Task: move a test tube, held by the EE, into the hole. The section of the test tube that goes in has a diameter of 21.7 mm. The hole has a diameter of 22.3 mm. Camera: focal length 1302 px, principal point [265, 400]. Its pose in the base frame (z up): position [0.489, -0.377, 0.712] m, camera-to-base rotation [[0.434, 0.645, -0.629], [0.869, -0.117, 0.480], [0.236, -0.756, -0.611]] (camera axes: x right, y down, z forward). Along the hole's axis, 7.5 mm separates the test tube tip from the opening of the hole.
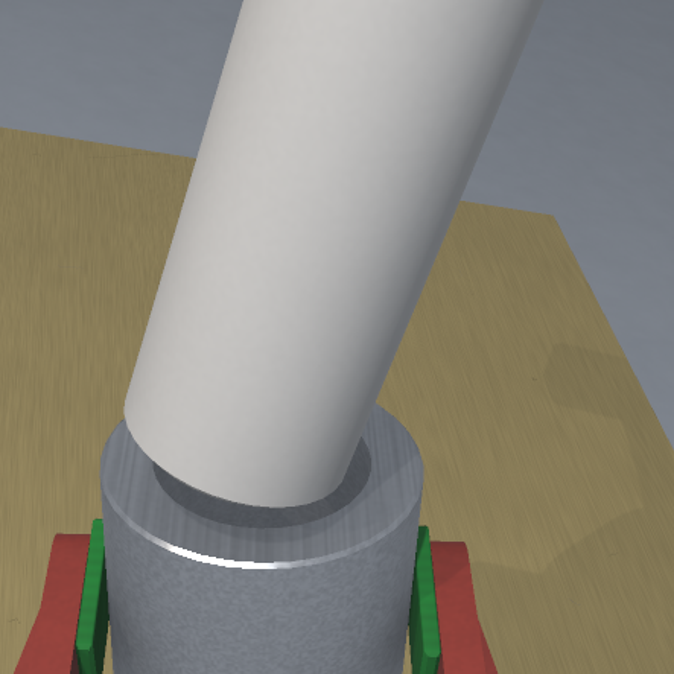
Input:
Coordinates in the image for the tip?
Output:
[234, 440]

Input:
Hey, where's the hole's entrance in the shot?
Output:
[262, 458]

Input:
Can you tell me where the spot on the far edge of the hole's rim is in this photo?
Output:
[261, 397]

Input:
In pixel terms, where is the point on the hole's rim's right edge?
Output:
[371, 459]

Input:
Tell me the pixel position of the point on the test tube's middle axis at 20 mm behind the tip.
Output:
[299, 256]

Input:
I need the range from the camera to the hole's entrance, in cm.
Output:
13.3 cm

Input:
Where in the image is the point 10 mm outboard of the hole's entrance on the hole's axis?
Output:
[263, 375]

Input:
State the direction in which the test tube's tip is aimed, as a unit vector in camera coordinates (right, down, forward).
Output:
[-0.29, 0.80, 0.52]

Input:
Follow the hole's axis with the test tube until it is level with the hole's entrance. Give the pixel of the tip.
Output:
[233, 502]

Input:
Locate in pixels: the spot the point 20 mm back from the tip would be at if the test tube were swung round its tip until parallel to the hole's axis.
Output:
[235, 250]

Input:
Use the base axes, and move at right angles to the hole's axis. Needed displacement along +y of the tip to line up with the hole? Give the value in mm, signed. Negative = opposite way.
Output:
5.8

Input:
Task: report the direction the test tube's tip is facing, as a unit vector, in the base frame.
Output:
[0.07, -0.10, -0.99]

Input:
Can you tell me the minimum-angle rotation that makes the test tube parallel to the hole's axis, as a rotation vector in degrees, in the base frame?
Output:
[15, -6, 2]

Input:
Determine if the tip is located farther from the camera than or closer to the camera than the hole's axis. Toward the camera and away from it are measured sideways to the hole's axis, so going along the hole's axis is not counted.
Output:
Closer

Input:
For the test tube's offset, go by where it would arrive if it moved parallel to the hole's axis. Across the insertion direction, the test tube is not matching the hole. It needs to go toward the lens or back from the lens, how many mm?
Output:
Back from the lens, 7.3 mm.

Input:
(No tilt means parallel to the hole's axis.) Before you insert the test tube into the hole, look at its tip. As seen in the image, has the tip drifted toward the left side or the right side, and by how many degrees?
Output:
The left side, 16 degrees

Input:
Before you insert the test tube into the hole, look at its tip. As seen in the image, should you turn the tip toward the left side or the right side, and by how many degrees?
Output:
The right side, 16 degrees

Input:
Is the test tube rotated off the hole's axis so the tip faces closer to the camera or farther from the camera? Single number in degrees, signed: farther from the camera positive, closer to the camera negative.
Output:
-1

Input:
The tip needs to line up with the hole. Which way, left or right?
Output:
Right

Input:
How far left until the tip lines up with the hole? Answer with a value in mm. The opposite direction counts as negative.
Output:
-2.7
